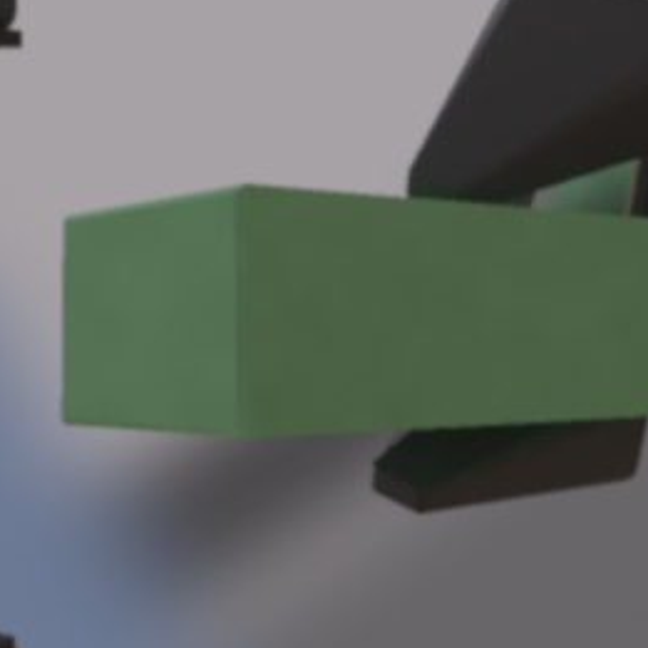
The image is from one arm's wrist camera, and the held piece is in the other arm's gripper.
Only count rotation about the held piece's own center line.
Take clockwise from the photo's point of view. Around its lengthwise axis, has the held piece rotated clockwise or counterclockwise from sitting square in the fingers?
counterclockwise

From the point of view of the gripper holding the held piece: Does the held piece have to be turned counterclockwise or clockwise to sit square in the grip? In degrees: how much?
counterclockwise, 29°

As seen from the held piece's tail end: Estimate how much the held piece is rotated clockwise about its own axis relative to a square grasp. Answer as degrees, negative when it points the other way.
29

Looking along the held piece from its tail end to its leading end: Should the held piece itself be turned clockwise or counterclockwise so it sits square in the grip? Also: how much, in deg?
counterclockwise, 29°
